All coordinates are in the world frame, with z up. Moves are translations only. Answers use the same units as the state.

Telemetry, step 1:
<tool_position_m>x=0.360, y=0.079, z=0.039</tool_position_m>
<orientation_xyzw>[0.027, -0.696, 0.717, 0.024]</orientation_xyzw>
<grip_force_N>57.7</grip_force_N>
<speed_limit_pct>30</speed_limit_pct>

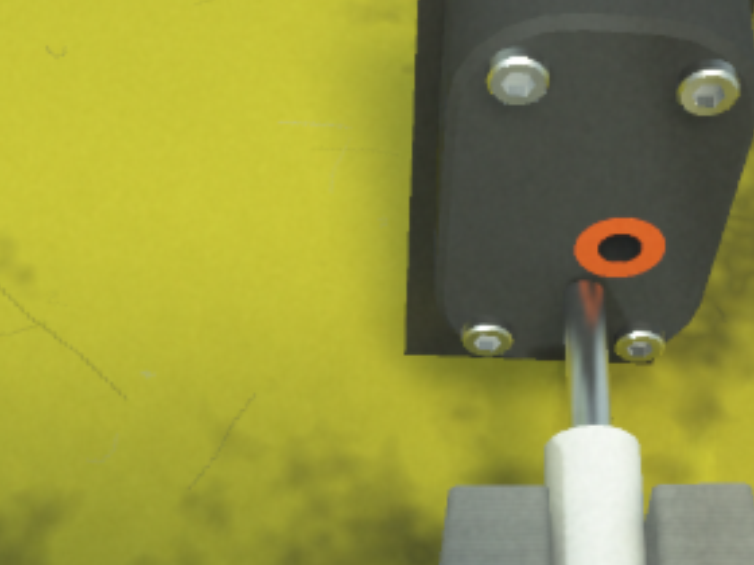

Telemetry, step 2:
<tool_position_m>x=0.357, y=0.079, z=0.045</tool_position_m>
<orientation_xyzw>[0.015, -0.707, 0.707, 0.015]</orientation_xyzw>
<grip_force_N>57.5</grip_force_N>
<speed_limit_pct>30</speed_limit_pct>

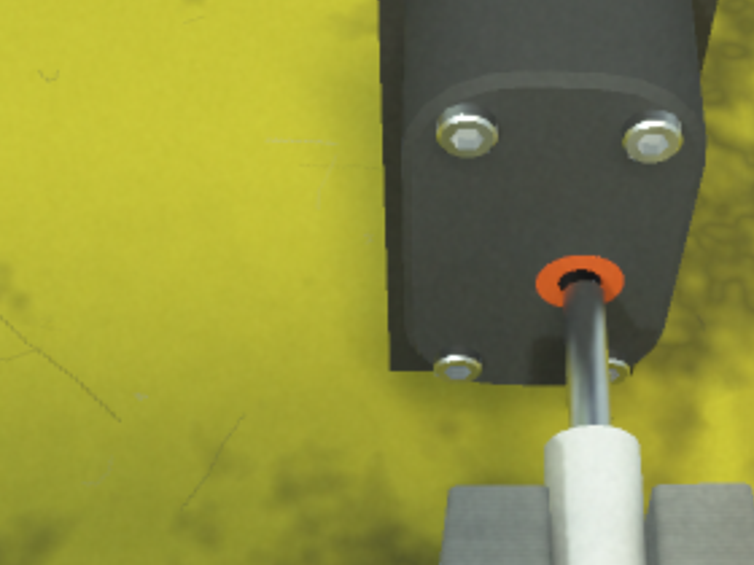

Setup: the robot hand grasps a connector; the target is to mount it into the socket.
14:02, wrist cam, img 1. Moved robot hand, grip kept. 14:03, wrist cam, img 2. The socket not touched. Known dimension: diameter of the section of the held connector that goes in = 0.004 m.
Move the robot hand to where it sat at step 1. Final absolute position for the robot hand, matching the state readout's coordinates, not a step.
x=0.360, y=0.079, z=0.039
